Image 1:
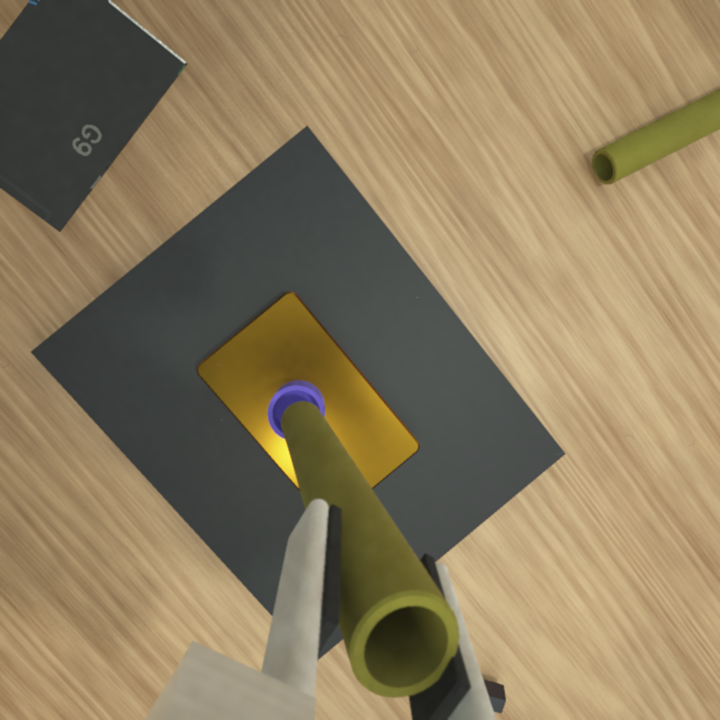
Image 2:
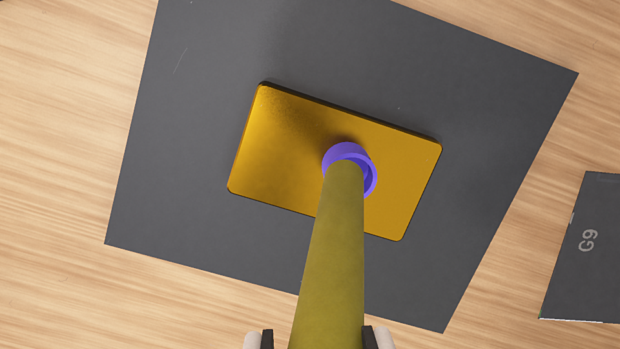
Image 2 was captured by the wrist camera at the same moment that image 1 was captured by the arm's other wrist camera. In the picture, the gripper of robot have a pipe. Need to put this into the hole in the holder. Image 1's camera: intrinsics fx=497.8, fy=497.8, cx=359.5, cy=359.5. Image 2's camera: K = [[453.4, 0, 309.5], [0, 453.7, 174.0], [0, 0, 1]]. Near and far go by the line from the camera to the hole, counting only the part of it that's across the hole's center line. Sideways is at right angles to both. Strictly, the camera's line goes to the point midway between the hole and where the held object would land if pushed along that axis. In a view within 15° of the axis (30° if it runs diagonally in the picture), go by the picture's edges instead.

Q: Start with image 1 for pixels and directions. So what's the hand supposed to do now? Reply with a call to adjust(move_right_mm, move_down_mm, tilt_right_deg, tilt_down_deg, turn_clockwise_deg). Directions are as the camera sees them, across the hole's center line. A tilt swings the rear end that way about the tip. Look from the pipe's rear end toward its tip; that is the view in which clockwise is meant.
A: adjust(-2.2, -2.6, -9, -3, 0)

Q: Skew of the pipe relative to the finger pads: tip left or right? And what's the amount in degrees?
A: 7.9° left
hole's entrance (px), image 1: (296, 413)
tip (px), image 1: (301, 421)
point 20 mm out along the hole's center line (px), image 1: (293, 424)
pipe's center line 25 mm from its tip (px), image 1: (310, 440)
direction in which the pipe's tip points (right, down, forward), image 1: [-0.23, -0.13, 0.97]
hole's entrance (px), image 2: (351, 178)
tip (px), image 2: (344, 177)
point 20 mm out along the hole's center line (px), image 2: (358, 196)
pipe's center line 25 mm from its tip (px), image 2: (341, 203)
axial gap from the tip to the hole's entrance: 2.4 mm
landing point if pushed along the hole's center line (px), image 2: (343, 175)
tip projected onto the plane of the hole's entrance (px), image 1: (302, 420)

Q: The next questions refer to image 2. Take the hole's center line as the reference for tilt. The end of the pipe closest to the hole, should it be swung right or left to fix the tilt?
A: It should be swung left.

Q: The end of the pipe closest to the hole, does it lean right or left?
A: It leans right.
